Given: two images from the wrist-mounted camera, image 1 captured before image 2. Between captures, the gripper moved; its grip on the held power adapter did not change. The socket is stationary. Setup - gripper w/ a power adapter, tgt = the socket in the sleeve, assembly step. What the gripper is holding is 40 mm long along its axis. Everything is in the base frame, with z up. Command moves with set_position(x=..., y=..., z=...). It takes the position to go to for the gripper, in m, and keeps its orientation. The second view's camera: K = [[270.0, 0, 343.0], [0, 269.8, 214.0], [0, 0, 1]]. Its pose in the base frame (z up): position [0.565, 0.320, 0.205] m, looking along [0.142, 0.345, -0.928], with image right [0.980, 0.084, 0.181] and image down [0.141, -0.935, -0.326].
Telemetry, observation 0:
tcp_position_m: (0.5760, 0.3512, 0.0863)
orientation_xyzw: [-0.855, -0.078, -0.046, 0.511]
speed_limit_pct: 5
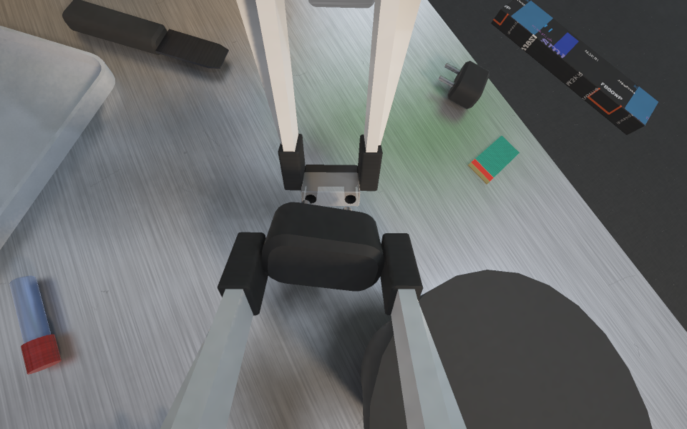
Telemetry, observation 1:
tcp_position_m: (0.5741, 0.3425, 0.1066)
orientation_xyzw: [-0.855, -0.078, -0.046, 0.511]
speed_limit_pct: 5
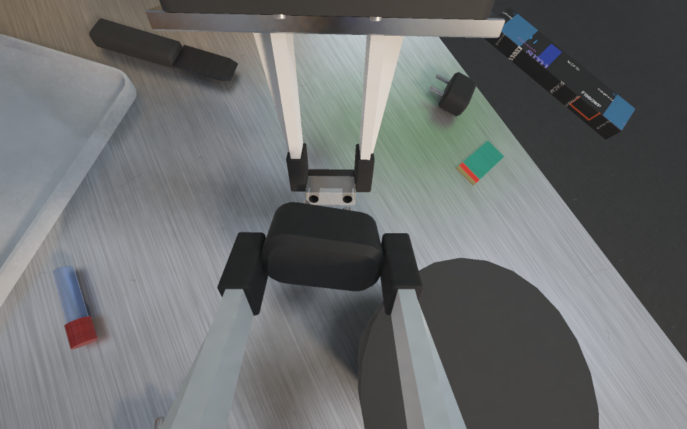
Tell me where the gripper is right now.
(0.5741, 0.3425, 0.1066)

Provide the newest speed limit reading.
5%

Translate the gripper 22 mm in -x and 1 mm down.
set_position(x=0.5521, y=0.3425, z=0.1056)

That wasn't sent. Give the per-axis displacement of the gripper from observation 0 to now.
(-0.0019, -0.0087, 0.0203)
